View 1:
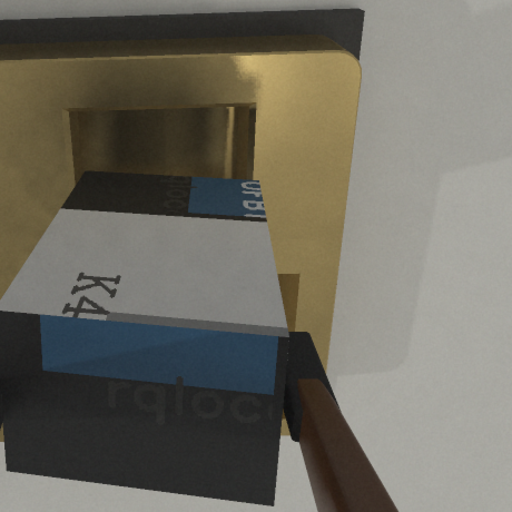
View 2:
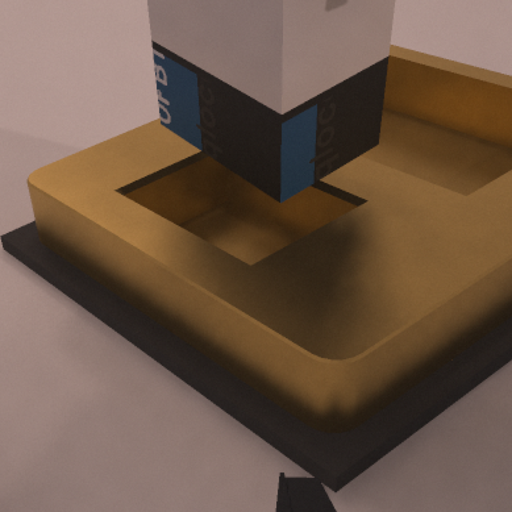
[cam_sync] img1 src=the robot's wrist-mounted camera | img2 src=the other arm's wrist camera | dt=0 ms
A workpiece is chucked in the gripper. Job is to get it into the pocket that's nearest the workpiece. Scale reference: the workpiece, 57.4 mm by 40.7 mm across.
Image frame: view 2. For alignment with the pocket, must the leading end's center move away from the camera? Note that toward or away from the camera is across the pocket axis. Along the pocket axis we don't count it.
No

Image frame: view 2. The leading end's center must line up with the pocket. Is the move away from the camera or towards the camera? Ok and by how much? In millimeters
12.1 mm towards

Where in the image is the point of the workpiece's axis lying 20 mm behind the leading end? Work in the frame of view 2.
[265, 77]

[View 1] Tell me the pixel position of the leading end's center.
[169, 231]

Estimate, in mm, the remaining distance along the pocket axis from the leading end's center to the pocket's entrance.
14.7 mm

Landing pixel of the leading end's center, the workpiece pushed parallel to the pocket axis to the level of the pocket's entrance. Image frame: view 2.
[266, 176]

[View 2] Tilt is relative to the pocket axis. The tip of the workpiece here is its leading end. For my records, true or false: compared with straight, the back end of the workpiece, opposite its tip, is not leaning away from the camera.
True

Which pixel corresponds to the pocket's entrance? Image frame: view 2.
[236, 195]

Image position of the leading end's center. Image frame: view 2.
[266, 134]

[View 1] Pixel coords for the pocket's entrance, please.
[160, 170]

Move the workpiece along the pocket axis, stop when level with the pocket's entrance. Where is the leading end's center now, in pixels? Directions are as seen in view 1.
[167, 208]

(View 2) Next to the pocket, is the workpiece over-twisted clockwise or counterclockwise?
clockwise

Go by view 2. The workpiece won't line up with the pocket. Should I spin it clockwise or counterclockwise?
Spin it 2° counterclockwise.

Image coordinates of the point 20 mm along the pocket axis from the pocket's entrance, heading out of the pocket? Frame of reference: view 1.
[162, 199]

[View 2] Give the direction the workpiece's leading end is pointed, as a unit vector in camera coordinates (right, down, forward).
[0.09, 0.66, 0.75]
